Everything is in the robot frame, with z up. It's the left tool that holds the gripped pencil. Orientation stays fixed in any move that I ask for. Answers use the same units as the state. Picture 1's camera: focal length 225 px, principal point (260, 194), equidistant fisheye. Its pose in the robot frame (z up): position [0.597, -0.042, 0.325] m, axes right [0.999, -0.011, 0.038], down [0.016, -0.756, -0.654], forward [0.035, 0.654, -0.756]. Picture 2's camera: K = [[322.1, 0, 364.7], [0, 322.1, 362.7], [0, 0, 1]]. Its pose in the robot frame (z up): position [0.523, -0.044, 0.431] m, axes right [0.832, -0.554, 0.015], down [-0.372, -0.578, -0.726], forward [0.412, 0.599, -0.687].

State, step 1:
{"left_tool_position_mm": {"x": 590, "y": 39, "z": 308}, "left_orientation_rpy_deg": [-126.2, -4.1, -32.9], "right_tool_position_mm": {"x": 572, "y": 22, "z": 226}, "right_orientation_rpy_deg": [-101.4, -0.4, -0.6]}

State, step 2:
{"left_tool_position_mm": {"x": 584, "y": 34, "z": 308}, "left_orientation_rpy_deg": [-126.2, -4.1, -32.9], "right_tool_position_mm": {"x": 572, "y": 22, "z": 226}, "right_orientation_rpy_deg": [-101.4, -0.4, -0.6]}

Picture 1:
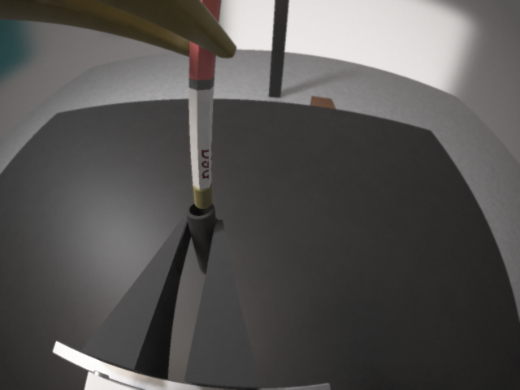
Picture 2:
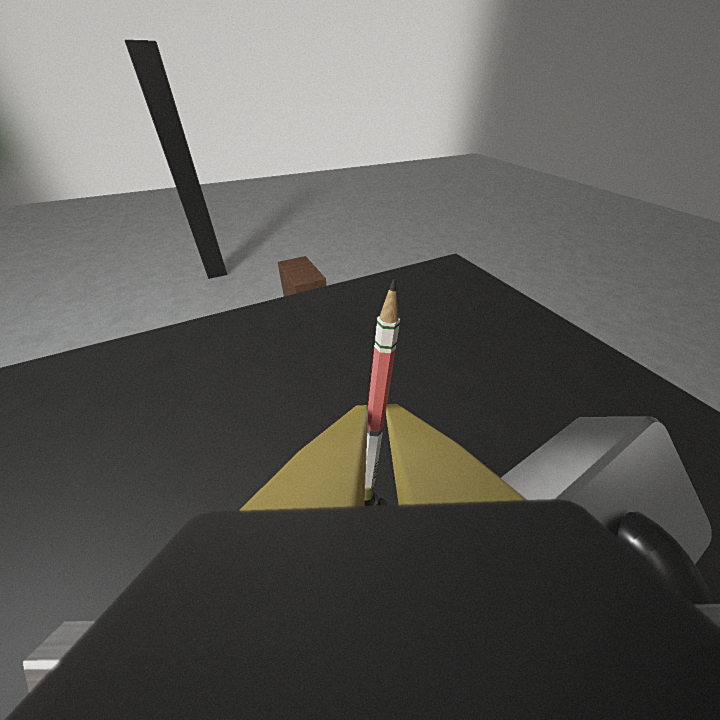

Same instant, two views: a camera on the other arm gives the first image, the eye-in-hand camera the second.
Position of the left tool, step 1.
{"x": 590, "y": 39, "z": 308}
